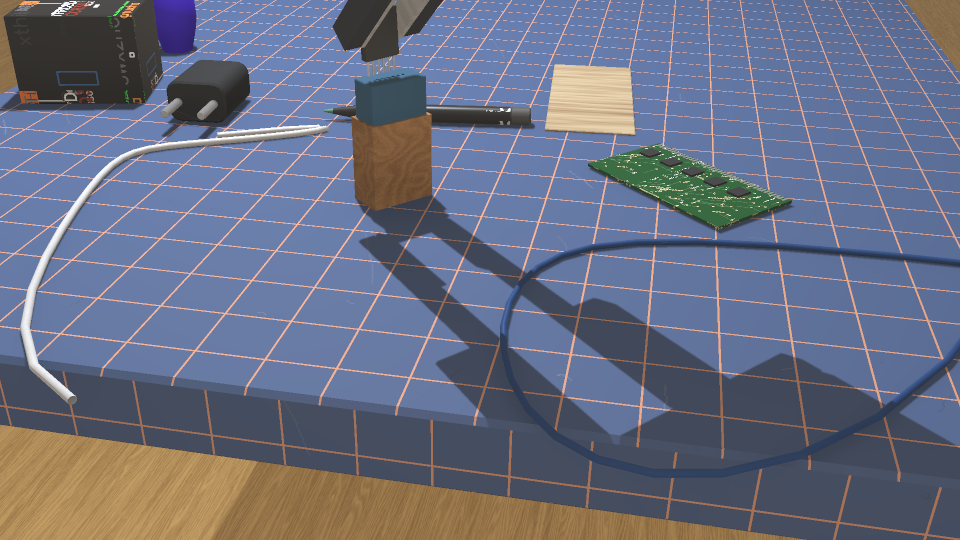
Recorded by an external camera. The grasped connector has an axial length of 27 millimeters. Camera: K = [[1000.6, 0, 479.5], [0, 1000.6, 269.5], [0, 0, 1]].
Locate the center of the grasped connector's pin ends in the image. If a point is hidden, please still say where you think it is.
(381, 72)

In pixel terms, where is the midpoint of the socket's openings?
(390, 76)

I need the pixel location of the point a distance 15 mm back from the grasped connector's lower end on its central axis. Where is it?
(379, 37)

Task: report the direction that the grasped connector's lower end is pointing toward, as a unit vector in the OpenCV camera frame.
[0.02, 0.87, 0.50]

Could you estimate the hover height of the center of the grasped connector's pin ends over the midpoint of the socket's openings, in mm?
2.3 mm

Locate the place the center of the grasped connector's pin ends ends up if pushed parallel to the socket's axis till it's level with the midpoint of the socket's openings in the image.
(381, 78)

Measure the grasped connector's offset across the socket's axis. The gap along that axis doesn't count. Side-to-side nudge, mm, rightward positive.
3.6 mm

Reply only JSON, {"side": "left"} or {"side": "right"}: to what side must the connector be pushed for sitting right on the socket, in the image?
{"side": "right"}

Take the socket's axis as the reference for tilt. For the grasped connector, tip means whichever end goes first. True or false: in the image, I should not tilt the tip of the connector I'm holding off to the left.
False

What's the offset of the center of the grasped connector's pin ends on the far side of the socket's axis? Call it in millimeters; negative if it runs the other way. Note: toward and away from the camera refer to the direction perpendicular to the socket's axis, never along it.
-1.7
